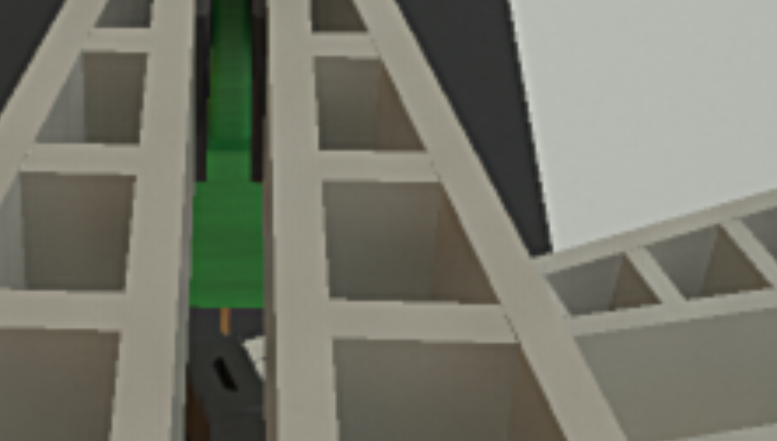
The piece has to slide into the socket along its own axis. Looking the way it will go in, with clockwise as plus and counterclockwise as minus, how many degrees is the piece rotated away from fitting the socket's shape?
+20.1°
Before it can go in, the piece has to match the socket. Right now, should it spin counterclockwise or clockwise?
counterclockwise
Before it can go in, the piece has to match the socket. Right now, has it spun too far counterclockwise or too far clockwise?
clockwise
